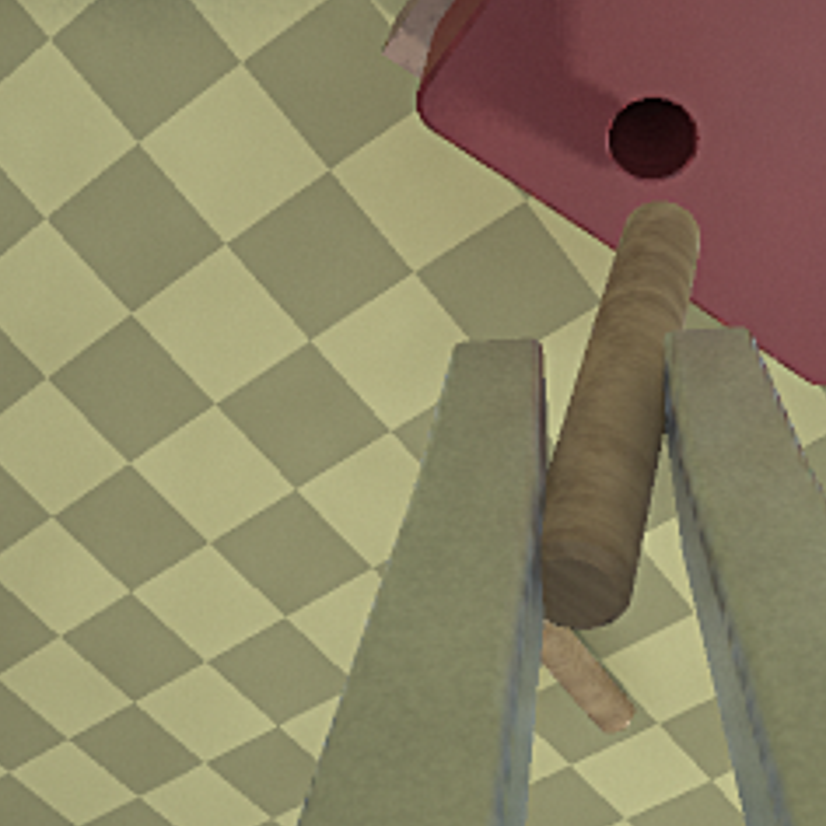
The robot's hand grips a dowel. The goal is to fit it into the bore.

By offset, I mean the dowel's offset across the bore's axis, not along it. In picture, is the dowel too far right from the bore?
No
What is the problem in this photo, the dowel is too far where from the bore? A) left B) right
A
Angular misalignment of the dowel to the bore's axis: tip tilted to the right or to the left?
Right
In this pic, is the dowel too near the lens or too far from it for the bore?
Too far
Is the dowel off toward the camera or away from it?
away
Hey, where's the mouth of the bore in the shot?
[652, 140]
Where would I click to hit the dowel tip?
[662, 233]
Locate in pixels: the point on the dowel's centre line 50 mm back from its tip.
[601, 476]
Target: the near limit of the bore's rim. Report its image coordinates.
[644, 100]
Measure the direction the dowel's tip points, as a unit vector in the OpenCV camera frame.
[0.17, -0.55, 0.82]
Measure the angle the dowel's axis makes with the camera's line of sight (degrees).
26.0°
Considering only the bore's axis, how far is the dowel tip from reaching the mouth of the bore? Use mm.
19 mm
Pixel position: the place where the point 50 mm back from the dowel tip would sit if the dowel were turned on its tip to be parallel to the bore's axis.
[706, 473]
